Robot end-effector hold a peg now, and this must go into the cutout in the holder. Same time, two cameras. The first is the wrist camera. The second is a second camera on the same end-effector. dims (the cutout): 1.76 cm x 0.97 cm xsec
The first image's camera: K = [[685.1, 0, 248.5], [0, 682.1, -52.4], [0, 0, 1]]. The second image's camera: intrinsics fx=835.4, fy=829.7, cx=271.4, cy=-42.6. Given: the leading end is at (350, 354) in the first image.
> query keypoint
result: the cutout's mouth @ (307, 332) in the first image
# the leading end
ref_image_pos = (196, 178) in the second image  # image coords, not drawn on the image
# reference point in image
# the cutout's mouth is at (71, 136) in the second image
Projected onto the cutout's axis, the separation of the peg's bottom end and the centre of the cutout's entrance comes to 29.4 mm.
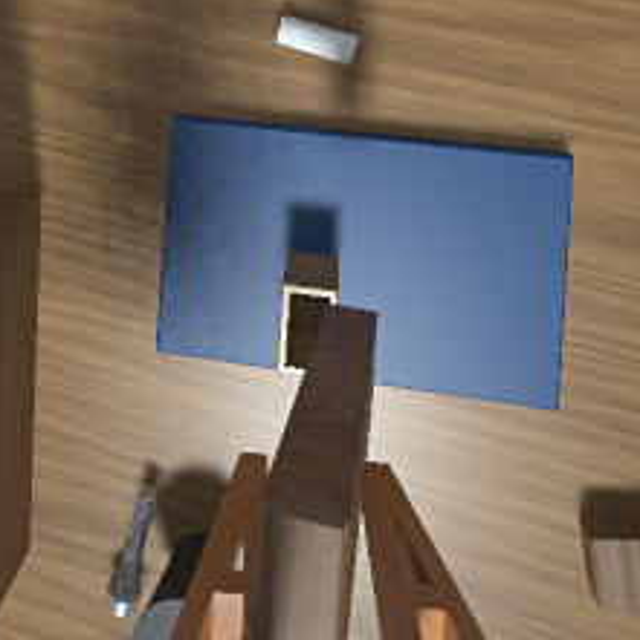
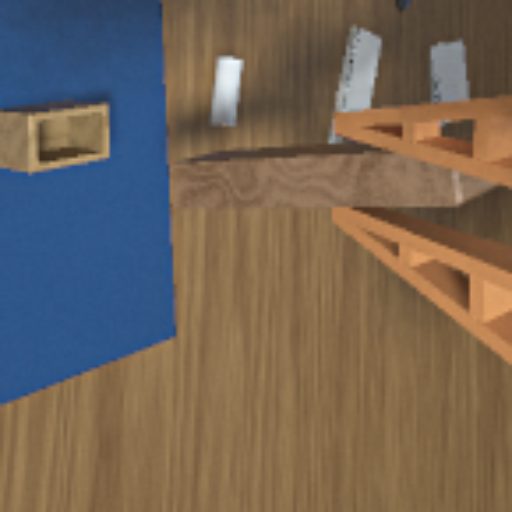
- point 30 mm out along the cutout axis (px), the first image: (299, 415)
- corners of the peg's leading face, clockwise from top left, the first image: (332, 306), (373, 313), (368, 402), (327, 394)
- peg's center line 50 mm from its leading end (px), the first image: (317, 513)
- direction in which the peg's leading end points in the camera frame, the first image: [0.22, 0.18, 0.96]
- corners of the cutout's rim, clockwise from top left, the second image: (36, 120), (103, 111), (104, 151), (38, 164)
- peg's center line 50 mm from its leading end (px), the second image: (398, 171)
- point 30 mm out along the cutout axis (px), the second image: (148, 147)
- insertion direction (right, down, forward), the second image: [-0.70, 0.08, 0.71]
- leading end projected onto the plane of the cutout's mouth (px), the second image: (118, 165)
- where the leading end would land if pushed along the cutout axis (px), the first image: (348, 283)
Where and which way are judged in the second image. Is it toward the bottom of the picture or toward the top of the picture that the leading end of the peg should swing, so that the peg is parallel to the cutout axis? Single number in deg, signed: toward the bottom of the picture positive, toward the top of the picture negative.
-8.1
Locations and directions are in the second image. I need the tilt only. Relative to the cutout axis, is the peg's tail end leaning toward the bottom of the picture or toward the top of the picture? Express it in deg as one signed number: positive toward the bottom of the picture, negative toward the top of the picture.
-8.1
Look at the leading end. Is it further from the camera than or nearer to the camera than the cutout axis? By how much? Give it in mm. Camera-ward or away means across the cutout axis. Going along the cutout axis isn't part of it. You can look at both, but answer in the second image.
further, 14.6 mm
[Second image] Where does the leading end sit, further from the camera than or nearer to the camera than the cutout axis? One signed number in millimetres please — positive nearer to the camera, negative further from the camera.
-14.6
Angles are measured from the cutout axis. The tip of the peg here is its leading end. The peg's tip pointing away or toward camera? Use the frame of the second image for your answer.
toward
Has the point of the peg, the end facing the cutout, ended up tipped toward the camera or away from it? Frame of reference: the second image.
Toward the camera
